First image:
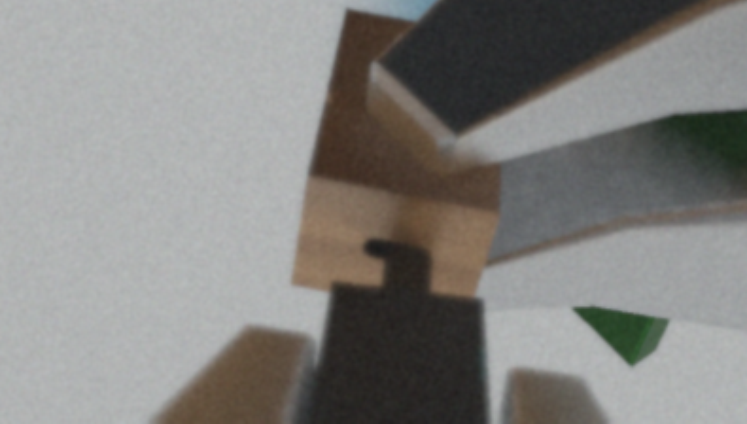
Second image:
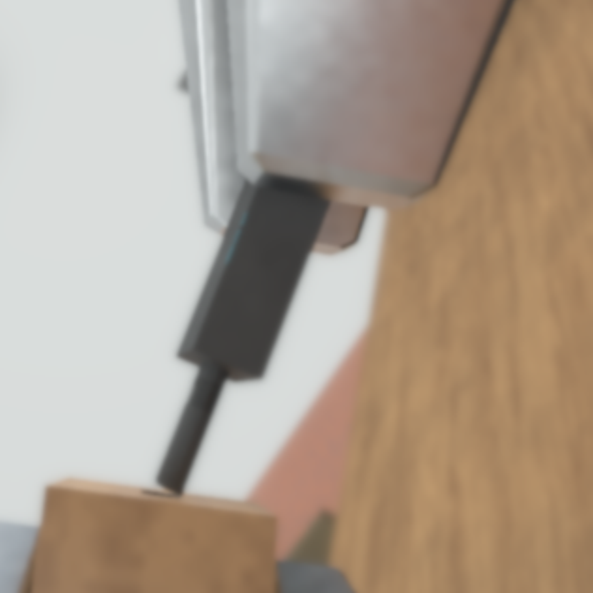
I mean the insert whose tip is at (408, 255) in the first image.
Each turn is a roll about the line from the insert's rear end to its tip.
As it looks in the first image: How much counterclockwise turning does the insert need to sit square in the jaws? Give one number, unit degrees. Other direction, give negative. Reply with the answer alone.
-1
